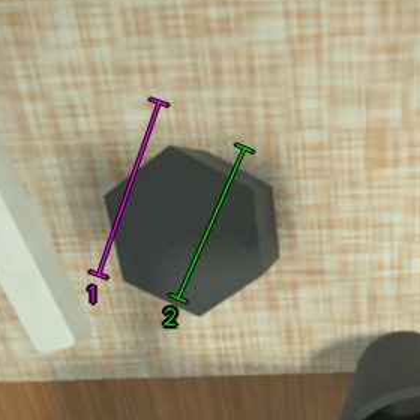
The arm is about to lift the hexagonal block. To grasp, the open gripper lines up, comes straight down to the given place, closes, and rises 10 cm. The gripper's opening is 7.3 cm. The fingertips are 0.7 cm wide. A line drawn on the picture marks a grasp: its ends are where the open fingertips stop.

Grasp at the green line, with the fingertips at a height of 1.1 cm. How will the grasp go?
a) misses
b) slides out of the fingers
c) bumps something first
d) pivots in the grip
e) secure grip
e
